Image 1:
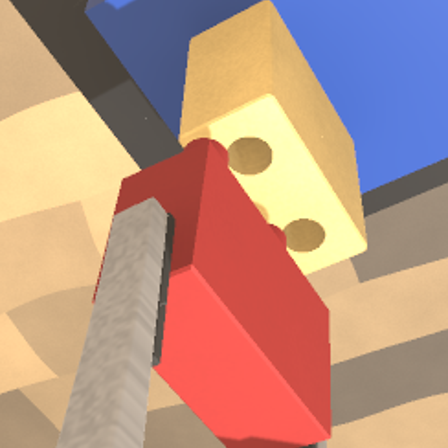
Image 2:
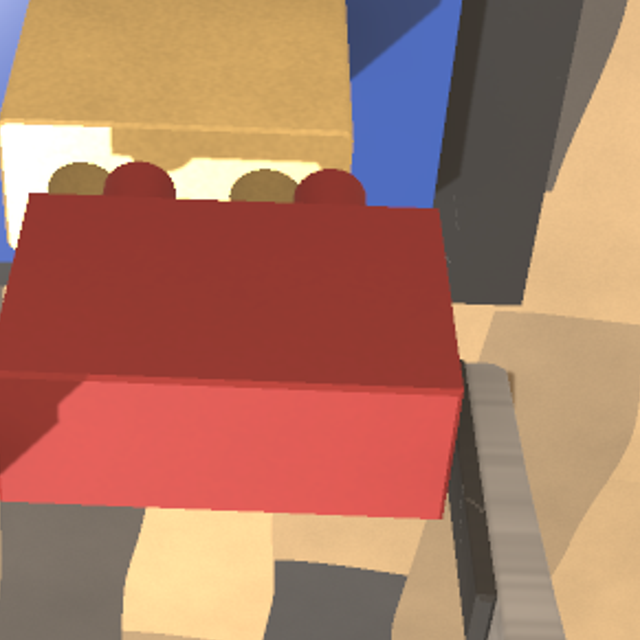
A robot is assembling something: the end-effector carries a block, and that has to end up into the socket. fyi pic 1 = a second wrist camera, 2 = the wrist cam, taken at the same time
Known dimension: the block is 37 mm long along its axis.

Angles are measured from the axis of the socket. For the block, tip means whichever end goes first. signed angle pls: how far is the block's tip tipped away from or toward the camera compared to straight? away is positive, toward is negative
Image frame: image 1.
-2°
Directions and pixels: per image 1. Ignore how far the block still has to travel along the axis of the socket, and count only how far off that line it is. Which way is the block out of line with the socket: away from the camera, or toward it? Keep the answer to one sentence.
It is out of line toward the camera.
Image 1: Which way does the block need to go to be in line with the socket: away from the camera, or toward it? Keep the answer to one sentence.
It needs to go away from the camera.
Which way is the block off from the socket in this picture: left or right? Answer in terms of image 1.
left
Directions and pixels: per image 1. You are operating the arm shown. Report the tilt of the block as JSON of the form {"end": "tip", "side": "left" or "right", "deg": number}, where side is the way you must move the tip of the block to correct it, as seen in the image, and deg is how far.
{"end": "tip", "side": "left", "deg": 3}
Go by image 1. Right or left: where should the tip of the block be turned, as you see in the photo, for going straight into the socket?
left
